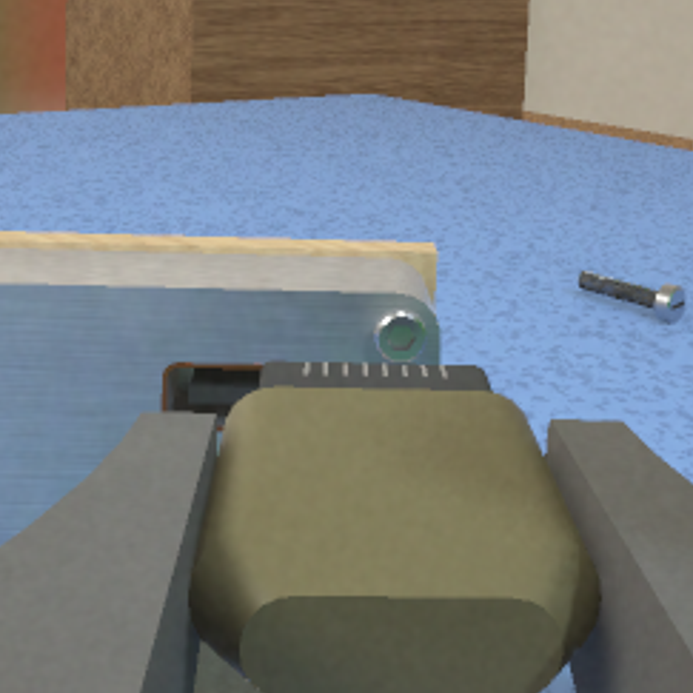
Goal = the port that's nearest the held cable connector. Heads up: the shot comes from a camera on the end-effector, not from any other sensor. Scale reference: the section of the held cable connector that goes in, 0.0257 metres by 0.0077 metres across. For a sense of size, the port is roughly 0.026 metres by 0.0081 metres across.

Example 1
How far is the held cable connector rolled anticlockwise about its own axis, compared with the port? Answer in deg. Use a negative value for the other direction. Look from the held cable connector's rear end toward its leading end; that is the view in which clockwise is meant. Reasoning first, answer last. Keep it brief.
Across its leading end, its midline runs from (260, 392) to (483, 397)
Matched to the port, that would run from (260, 392) to (483, 397)
So it's rolled about 0°
=> 0
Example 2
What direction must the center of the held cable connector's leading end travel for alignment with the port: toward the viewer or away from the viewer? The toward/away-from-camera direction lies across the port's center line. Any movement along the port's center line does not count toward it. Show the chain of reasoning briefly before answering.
Leading end at (372, 394), port at (265, 398)
Gap along the axis ≈ 17.8 mm
Pushed straight in, it lands at (366, 339)
Its miss has a component of 59.4 px toward the viewer
Scale that way ≈ 7.26 px/mm
Offset = 59.4 / 7.26 = 8.2 mm
=> Away
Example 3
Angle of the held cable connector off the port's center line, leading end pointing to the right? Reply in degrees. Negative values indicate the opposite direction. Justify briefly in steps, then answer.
Leading end at (372, 394)
30 mm back along its center line: (389, 539)
If it were straight, that would be at (390, 539)
The difference has a component of 0.9 px to the left
At about 11.67 px/mm, that's 0.9 / 11.67 = 0.1 mm
Its rear end leans asin(0.1 / 30) = 0° that way
=> 0
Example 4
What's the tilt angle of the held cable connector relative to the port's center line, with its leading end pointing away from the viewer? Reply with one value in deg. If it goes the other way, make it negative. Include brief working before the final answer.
Leading end at (372, 394)
30 mm back along its center line: (389, 539)
If it were straight, that would be at (390, 539)
The difference has a component of 0.5 px away from the viewer
At about 11.03 px/mm, that's 0.5 / 11.03 = 0.0 mm
Its rear end leans asin(0.0 / 30) = 0° that way
=> 0
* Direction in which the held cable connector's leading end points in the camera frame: [-0.04, -0.12, 0.99]
